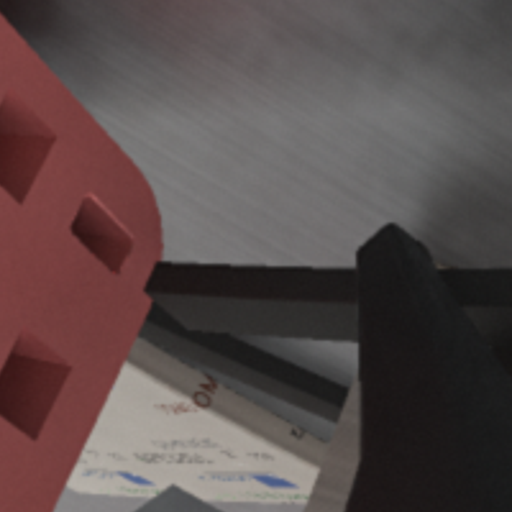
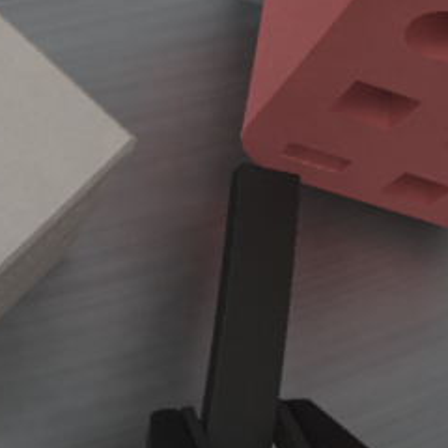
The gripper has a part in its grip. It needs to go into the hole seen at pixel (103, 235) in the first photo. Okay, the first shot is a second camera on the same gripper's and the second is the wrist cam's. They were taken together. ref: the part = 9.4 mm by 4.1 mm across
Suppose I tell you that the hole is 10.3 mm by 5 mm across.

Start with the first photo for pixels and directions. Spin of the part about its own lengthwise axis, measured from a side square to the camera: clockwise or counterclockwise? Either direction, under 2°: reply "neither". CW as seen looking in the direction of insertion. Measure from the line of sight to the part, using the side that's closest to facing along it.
Clockwise
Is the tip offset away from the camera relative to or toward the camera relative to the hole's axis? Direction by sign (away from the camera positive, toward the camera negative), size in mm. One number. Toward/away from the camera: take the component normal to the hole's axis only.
6.2
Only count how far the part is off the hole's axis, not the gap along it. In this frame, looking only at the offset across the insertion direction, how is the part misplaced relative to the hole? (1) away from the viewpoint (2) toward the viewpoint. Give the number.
1
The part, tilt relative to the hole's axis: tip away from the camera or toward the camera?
Away
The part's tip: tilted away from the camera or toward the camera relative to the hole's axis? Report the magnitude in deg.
Away, 5°
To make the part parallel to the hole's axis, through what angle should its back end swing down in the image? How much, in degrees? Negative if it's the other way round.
2
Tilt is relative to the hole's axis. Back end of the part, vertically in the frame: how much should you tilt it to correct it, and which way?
2°, down
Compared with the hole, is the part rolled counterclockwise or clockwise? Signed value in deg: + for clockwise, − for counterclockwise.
0
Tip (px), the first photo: [170, 295]
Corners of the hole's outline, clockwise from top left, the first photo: [88, 192], [135, 240], [118, 276], [69, 229]
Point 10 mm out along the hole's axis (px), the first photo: [173, 242]
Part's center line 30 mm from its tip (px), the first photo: [395, 307]
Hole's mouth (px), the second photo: [316, 158]
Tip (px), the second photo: [266, 172]
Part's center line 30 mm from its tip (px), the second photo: [243, 382]
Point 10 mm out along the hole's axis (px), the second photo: [306, 220]
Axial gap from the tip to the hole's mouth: 5.7 mm
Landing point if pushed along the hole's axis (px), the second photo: [272, 136]
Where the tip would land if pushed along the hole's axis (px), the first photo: [131, 290]
